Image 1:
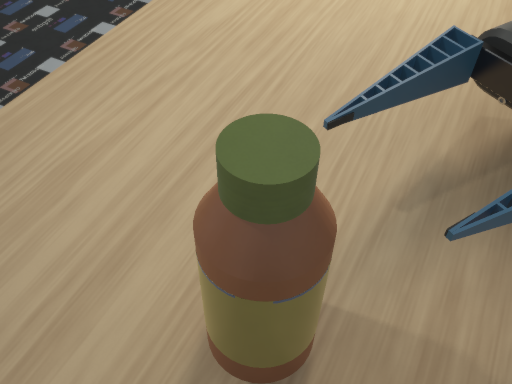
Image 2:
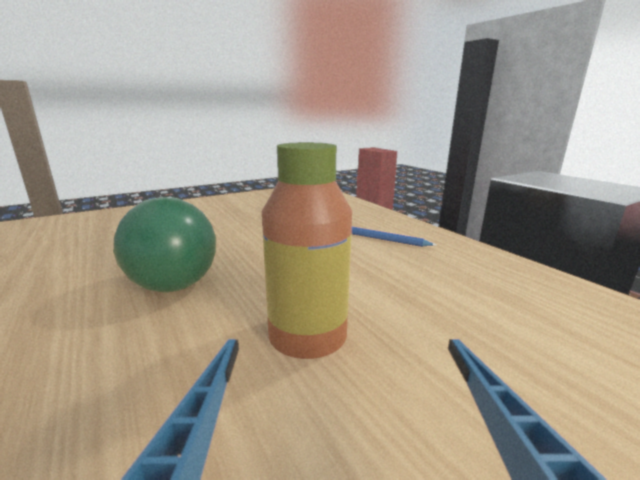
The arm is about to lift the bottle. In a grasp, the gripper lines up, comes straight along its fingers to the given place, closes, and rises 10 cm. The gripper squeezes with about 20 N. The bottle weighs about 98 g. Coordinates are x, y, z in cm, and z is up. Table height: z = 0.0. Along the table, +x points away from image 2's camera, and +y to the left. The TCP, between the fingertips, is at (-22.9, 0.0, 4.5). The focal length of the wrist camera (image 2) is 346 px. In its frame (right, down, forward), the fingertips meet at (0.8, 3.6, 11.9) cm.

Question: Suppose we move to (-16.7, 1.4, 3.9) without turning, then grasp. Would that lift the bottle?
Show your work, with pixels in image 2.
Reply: Open fingertips: (239, 277) and (378, 277)
Their height above the table: 3.9 cm
Way in: clear.
The fingers overlap it by 1.7 cm from their tips.
Width at the pads: 4.2 cm
Once gripped, the pads press on it about 15° from head-on.
Weight: about 98 g
Center of mass: (307, 260)
The pads can hold that.
Answer: Yes.
